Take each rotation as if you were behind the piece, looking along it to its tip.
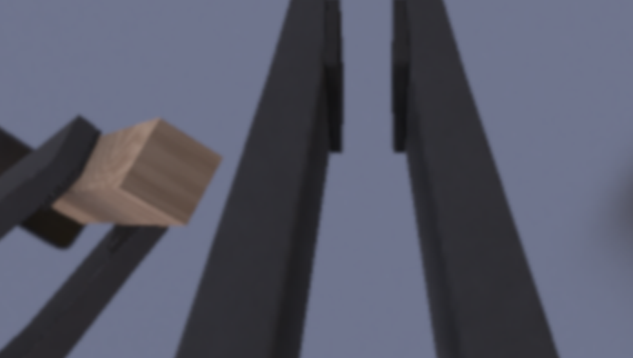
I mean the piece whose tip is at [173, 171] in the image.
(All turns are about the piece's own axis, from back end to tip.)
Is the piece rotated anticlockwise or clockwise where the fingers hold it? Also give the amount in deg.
4° clockwise
